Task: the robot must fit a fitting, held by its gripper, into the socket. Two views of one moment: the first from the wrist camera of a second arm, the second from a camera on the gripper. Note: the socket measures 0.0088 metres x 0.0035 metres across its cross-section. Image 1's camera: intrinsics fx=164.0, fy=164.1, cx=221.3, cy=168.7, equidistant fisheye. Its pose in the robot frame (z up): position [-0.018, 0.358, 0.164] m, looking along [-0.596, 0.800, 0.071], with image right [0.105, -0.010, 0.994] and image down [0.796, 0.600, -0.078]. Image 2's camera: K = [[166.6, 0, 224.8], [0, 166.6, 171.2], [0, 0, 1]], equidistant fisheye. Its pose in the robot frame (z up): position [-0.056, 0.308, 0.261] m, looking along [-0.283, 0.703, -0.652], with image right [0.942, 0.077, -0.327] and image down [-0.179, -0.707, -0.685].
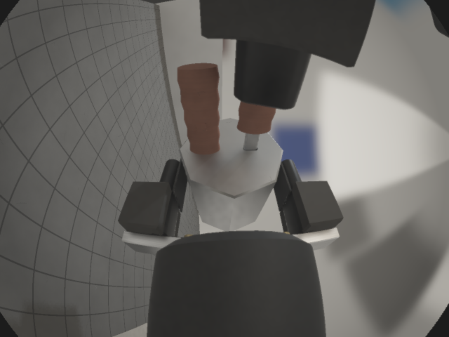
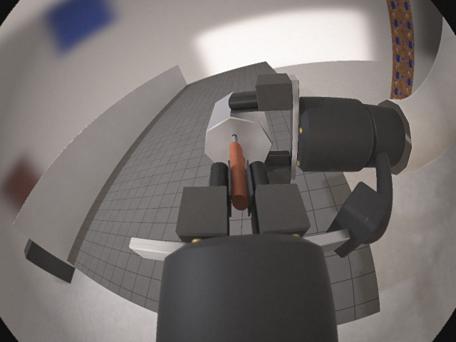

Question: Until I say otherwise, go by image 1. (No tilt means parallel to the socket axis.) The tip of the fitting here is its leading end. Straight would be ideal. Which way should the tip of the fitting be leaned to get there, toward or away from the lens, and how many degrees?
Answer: Toward the lens, 4°
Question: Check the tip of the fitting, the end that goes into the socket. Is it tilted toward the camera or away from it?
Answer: Away from it
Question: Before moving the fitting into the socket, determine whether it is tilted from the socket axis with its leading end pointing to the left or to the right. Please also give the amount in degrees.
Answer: 1 deg left
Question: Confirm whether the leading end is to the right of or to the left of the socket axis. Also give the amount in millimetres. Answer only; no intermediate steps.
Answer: 0.3 mm left
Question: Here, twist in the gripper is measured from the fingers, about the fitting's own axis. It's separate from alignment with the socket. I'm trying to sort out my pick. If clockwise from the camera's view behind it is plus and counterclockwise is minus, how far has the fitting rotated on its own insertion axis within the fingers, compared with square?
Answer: -13°
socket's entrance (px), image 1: x=250, y=148
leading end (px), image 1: x=249, y=148
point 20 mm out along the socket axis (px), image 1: x=255, y=120
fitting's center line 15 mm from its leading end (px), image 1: x=253, y=129
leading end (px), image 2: x=235, y=139
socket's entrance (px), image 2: x=234, y=138
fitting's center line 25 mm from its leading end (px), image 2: x=236, y=158
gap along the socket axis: 0.3 mm
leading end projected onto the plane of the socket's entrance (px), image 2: x=235, y=138
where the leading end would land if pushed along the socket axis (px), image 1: x=249, y=148
